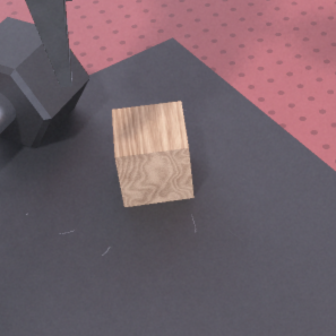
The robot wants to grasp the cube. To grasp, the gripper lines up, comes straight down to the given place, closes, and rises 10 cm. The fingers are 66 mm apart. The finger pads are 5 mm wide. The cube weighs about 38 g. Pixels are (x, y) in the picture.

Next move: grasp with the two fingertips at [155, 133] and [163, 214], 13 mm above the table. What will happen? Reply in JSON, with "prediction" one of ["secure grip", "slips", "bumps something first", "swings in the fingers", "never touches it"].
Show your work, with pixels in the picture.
Way in: clear.
The fingers overlap it by 27 mm from their tips.
Width at the pads: 39 mm
Once gripped, the pads press on it head-on.
Weight: about 38 g
Center of mass: [153, 153], 3 mm horizontally from the middle of where it's gripped
The pads can hold that.
Answer: {"prediction": "secure grip"}
